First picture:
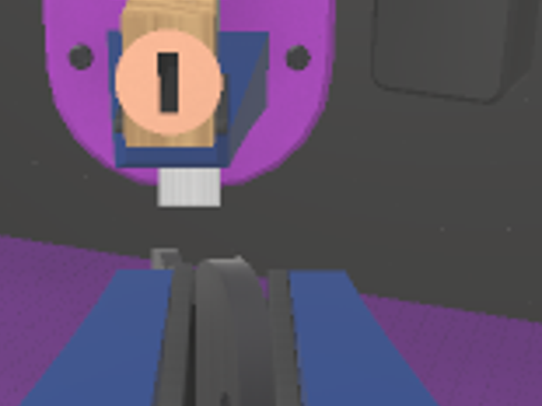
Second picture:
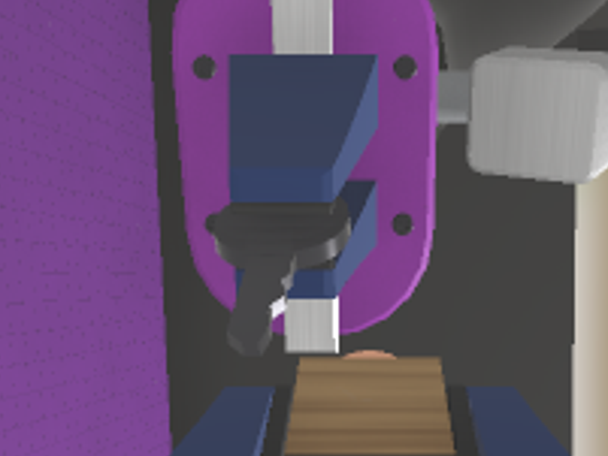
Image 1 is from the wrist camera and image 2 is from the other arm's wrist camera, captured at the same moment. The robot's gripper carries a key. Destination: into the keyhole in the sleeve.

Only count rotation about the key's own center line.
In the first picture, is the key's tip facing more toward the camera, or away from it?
away
